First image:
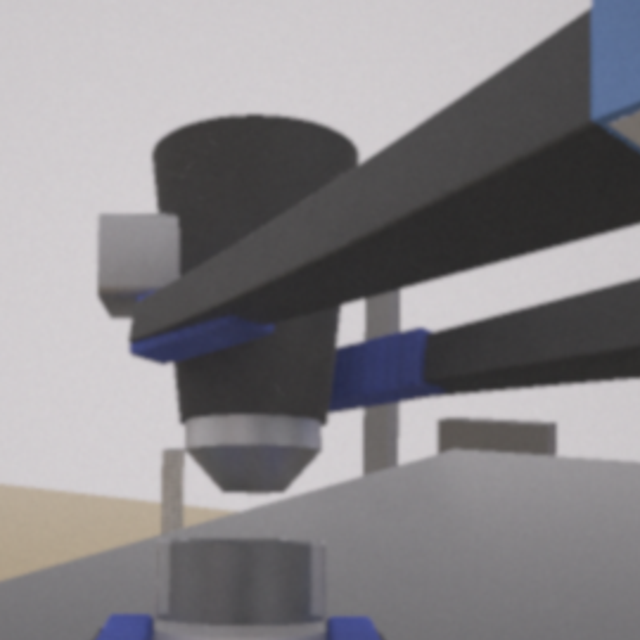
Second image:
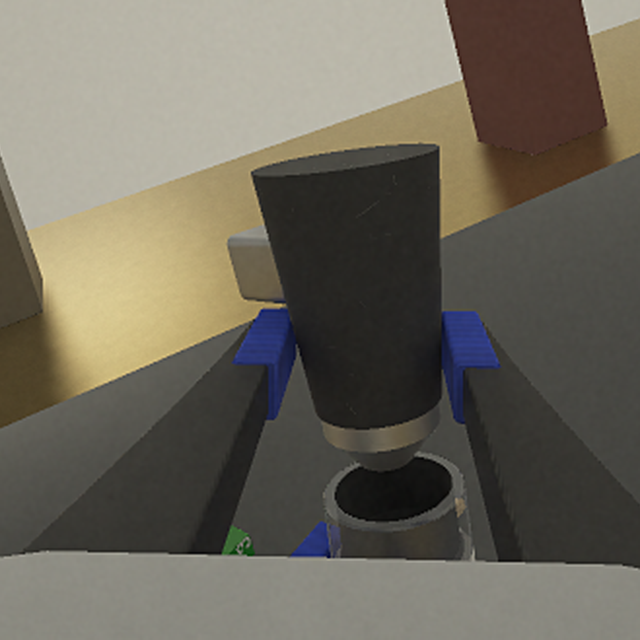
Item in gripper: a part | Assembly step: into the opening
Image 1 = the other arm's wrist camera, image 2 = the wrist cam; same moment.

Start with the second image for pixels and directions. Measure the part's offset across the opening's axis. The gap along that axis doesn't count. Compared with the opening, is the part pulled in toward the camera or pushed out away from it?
Pulled in
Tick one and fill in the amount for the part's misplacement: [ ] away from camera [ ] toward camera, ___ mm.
Toward camera, 3.4 mm
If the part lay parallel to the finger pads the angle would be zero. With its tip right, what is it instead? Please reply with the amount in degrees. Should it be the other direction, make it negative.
8.0
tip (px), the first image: (252, 492)
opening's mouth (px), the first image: (240, 539)
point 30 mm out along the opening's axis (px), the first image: (242, 352)
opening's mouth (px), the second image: (393, 486)
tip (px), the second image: (386, 457)
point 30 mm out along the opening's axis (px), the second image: (371, 327)
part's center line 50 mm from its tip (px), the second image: (349, 185)
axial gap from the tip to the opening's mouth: 7.3 mm
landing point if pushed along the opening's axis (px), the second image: (392, 496)
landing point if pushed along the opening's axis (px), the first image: (252, 540)
